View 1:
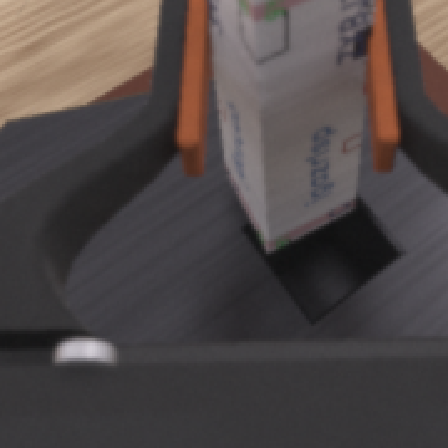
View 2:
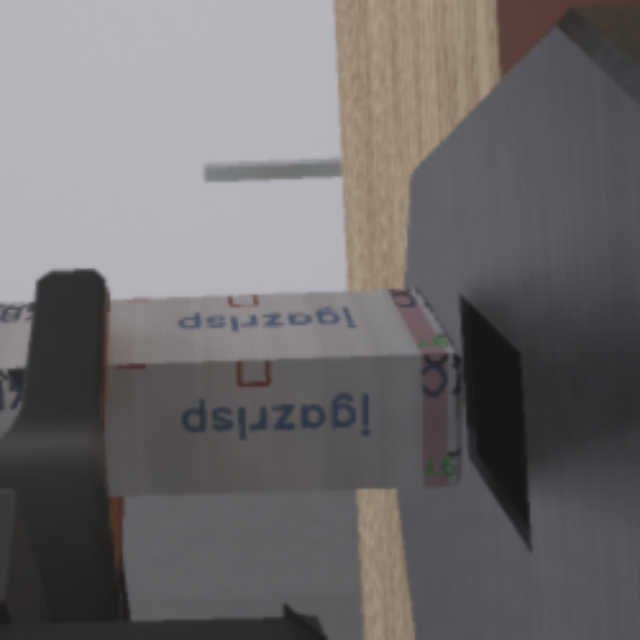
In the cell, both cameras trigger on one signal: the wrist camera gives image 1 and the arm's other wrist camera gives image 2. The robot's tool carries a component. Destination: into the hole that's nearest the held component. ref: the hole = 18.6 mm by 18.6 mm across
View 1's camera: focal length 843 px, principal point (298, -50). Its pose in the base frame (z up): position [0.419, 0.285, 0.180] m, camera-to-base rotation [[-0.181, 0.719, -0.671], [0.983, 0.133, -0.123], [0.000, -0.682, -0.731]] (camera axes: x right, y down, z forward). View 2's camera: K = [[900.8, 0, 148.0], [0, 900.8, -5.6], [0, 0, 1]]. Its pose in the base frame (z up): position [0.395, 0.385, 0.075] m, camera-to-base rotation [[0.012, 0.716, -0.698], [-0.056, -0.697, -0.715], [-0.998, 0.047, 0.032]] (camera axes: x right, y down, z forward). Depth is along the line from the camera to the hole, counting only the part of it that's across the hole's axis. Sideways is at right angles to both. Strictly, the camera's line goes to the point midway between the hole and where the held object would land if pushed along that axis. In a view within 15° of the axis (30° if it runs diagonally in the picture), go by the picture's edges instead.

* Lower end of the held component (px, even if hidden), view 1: (289, 193)
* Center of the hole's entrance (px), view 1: (323, 239)
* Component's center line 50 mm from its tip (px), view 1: (286, 11)
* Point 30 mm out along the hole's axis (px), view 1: (327, 150)
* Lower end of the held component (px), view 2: (443, 380)
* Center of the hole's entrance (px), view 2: (491, 410)
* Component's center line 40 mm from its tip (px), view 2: (119, 391)
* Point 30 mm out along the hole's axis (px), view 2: (225, 418)
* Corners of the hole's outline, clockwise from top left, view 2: (461, 301), (518, 358), (528, 541), (469, 453)
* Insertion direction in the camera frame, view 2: [1.00, -0.05, -0.03]
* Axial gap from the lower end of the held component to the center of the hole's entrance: 2.8 mm
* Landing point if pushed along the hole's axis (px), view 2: (466, 380)
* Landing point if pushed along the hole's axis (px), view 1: (289, 200)

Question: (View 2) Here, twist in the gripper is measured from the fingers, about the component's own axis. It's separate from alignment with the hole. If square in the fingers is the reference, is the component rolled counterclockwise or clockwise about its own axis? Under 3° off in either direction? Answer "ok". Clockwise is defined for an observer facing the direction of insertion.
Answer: Counterclockwise

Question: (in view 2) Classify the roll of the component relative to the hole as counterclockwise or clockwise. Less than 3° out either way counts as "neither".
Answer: Clockwise

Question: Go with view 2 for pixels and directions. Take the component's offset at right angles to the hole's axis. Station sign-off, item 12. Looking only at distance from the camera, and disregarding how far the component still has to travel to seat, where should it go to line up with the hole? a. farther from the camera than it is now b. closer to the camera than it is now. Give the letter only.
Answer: b

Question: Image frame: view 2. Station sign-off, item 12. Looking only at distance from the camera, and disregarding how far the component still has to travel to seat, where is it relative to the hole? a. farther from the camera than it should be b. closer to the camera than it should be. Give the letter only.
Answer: a
